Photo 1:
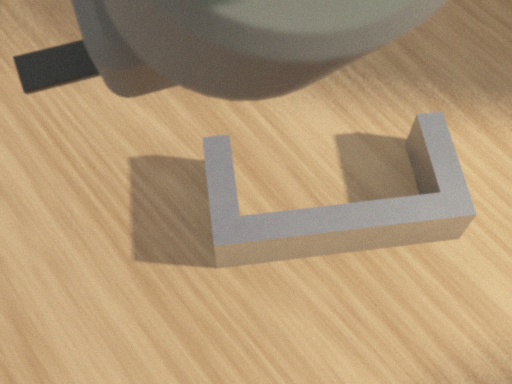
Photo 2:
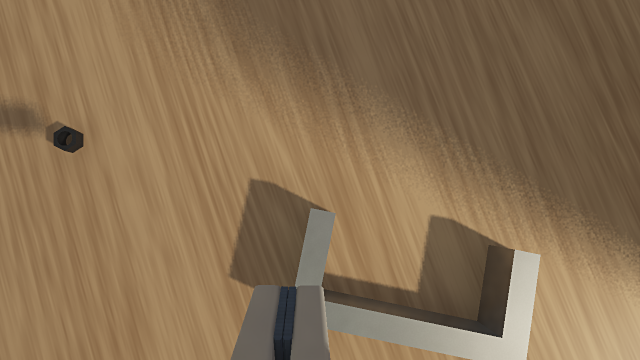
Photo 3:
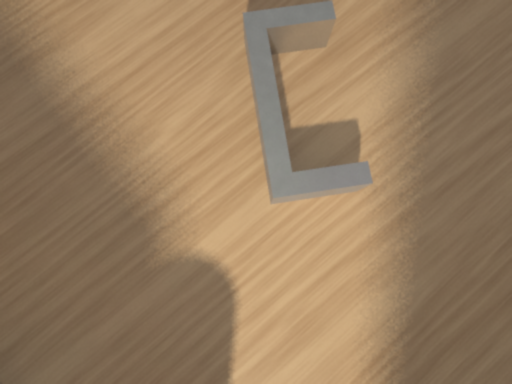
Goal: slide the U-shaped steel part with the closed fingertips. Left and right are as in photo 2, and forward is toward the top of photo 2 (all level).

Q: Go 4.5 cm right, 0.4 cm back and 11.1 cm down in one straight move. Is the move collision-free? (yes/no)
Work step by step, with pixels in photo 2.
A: Path of the gripper's tip: (289, 304) to (376, 264)
Height above the table: 13.9 cm to 2.8 cm
Nothing is in the way.
Answer: yes
